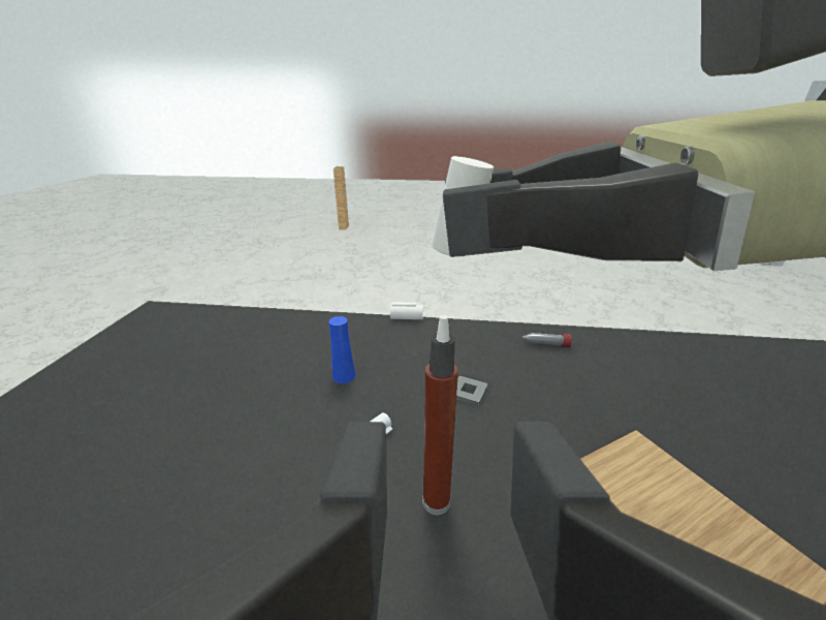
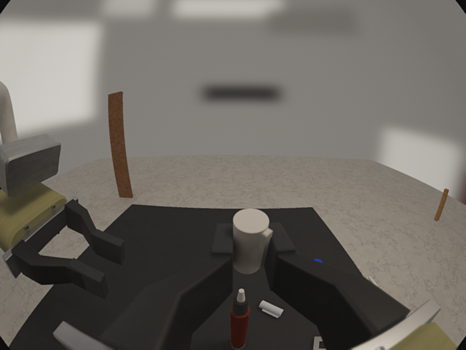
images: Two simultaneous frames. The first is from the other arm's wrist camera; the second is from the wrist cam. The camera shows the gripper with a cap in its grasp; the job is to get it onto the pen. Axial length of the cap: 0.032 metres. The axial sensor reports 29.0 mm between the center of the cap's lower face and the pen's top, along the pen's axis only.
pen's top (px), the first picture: (443, 316)
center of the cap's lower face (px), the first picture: (450, 249)
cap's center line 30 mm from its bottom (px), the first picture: (470, 169)
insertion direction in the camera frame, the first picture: [0.00, 0.88, 0.48]
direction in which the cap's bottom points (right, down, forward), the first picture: [-0.19, 0.85, 0.49]
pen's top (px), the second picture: (241, 290)
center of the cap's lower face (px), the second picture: (246, 262)
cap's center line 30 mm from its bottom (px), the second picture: (250, 224)
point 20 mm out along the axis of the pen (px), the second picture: (242, 271)
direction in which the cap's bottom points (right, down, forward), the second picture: [0.00, 0.88, 0.48]
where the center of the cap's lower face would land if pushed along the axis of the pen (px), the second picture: (244, 292)
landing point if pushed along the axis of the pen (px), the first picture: (447, 314)
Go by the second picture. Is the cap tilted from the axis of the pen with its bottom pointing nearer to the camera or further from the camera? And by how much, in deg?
further, 11.1°
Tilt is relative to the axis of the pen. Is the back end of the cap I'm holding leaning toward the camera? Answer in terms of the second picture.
Yes.
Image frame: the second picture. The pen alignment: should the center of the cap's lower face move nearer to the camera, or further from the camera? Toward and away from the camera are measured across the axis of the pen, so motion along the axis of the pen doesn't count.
further
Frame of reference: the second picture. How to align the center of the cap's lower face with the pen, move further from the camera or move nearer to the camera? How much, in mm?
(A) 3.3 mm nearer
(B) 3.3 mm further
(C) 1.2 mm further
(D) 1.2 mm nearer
C
